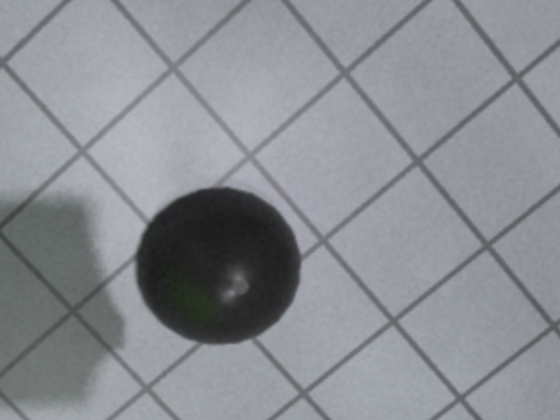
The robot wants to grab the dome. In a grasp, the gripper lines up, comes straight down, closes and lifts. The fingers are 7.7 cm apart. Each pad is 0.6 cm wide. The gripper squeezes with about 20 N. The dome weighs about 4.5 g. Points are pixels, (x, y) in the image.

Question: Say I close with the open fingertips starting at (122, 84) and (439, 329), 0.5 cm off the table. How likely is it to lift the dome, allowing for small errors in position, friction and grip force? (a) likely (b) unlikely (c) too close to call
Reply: b
